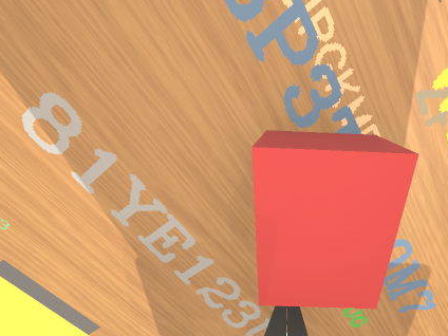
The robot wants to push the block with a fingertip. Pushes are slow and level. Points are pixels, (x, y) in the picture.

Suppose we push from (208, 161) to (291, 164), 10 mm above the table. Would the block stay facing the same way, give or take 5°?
No.
